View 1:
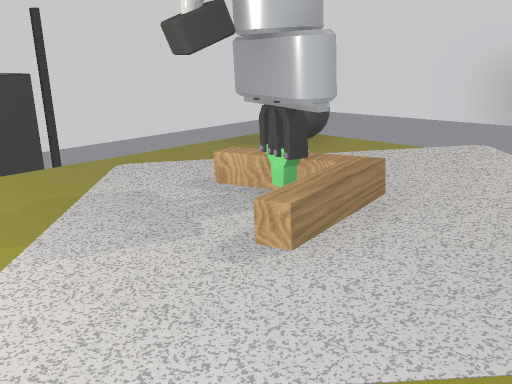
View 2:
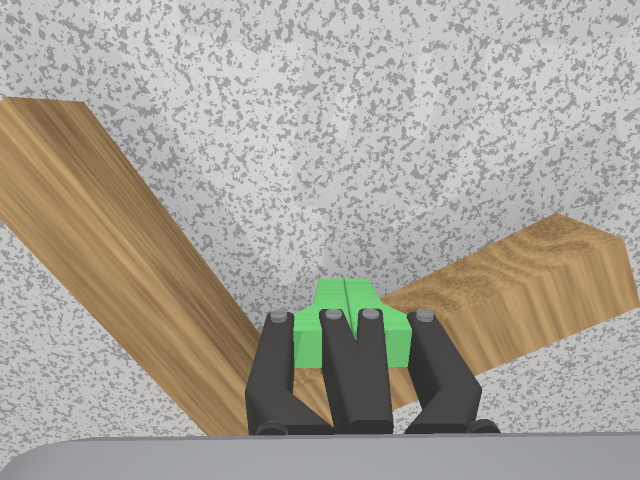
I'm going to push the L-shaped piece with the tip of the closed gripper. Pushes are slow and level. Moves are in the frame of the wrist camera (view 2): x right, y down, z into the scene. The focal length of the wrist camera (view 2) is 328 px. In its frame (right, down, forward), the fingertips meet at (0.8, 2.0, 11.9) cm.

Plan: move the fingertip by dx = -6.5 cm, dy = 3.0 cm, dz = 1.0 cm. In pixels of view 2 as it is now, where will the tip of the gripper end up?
(176, 364)

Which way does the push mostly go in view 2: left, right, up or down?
left

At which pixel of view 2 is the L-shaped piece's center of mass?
(294, 317)

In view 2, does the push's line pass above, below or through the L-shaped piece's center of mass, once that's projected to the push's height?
Through it

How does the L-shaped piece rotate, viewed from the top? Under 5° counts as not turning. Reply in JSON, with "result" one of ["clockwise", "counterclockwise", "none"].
{"result": "none"}

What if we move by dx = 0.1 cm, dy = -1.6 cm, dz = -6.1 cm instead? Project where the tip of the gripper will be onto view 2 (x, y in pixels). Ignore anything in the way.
(375, 262)

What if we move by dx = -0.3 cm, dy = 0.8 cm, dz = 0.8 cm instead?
(333, 312)
